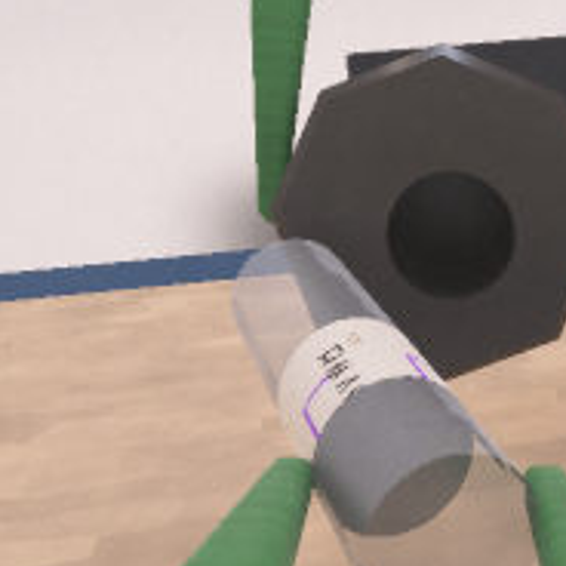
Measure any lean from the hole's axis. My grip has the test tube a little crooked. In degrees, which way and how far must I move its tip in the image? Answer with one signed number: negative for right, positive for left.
-21.6°

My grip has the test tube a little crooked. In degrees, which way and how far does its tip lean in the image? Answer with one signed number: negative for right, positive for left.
21.6°

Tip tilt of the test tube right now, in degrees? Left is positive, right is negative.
+21.6°

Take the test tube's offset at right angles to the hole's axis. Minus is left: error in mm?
-31.6 mm

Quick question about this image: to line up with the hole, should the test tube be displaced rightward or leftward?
It should be displaced rightward.

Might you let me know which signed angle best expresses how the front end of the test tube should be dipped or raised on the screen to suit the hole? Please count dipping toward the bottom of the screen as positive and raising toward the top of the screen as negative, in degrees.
+7.3°

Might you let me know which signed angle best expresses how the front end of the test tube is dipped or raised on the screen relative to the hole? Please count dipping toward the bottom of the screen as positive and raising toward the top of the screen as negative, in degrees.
-7.3°

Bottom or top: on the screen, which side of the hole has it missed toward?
bottom
